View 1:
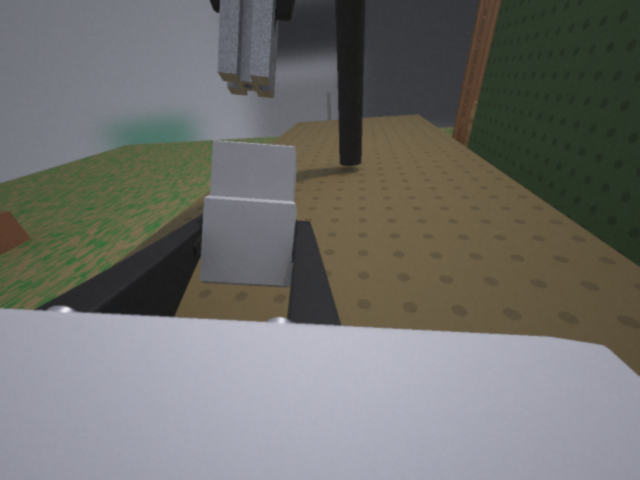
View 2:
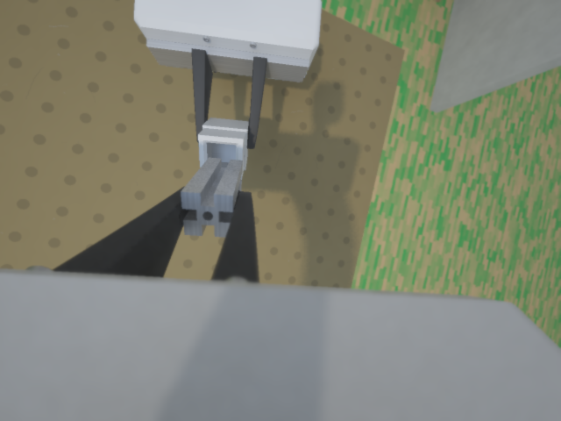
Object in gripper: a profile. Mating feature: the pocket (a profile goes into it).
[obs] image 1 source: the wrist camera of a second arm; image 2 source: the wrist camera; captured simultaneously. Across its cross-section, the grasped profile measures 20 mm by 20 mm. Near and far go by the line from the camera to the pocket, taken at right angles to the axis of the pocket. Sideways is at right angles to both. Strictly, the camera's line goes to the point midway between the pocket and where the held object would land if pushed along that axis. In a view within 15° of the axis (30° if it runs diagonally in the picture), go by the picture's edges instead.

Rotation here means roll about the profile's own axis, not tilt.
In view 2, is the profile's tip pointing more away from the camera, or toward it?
Away
